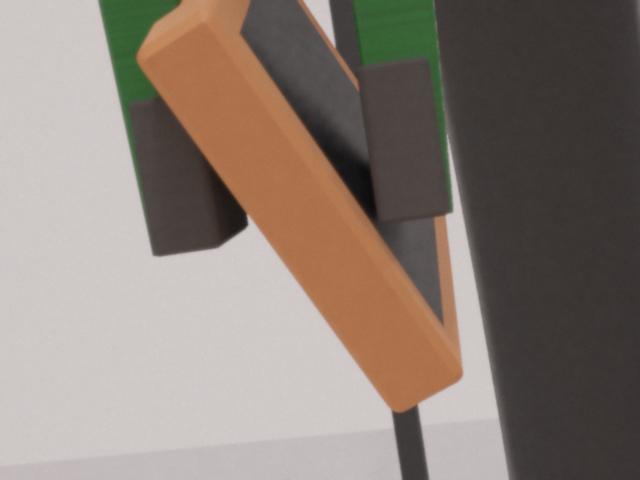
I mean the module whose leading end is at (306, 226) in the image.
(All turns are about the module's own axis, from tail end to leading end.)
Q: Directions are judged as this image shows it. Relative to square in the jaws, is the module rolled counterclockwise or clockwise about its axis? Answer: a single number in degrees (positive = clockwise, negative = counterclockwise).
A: -24
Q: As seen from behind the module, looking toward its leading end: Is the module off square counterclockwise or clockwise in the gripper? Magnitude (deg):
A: 24° clockwise
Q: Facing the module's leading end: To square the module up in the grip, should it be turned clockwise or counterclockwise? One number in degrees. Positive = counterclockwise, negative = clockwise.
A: -24
